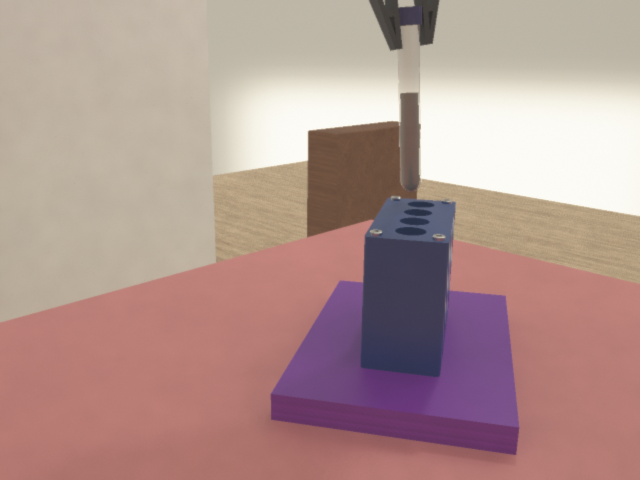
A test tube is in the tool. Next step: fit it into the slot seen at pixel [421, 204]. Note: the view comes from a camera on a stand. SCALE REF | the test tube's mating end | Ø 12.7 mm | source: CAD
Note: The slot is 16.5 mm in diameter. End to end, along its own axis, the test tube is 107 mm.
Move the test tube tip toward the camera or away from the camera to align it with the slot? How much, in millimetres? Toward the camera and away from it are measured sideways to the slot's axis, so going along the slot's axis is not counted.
Hard to tell from this view: somewhere between 13.0 mm toward and 1.0 mm toward. I'd look again from closer, or from another side.

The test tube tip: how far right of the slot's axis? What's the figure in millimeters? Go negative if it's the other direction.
-6.5

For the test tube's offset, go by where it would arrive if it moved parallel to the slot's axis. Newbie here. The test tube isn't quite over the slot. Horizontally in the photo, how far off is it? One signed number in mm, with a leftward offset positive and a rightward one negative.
+6.5 mm

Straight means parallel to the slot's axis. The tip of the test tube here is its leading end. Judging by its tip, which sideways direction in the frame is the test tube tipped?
Right

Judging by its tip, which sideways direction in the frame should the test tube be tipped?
Left

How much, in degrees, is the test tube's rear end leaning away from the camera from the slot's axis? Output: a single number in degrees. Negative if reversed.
-0.9
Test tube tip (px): (411, 191)
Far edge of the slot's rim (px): (421, 201)
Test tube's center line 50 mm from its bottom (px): (409, 109)
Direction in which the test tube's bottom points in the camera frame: [0.06, 0.96, 0.29]
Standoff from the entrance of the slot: 7.3 mm
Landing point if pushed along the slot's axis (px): (410, 202)
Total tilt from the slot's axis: 4.0 deg
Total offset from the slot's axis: 7.5 mm
